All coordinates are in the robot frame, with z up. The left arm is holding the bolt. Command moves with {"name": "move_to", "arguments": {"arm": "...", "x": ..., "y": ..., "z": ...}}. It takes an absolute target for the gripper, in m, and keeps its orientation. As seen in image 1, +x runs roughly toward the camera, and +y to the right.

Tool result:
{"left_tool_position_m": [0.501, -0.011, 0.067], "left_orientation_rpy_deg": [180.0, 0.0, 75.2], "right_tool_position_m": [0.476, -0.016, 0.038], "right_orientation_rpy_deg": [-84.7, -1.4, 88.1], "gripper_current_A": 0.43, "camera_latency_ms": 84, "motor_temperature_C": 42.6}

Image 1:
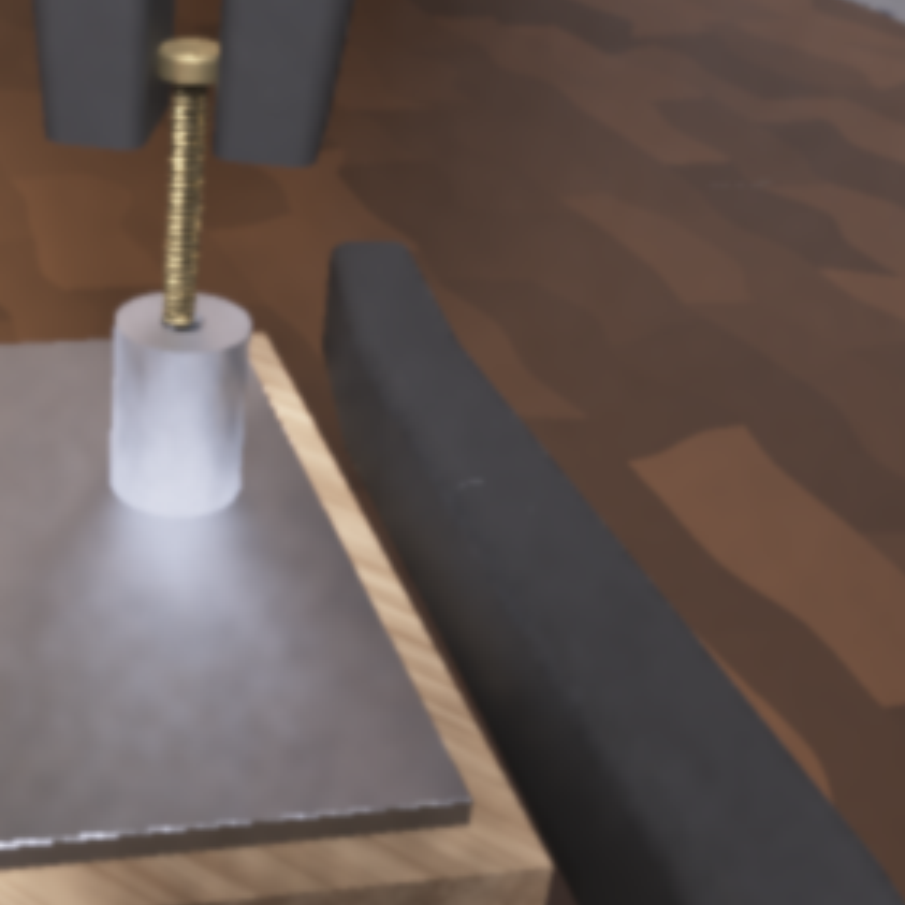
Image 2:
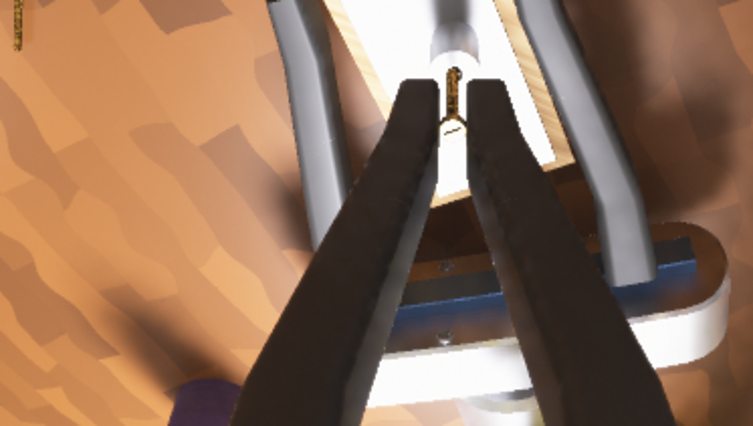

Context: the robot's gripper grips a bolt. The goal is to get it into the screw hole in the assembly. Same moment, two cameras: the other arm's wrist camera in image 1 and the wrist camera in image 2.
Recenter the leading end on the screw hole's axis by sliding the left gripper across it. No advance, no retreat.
{"name": "move_to", "arguments": {"arm": "left", "x": 0.501, "y": -0.011, "z": 0.067}}
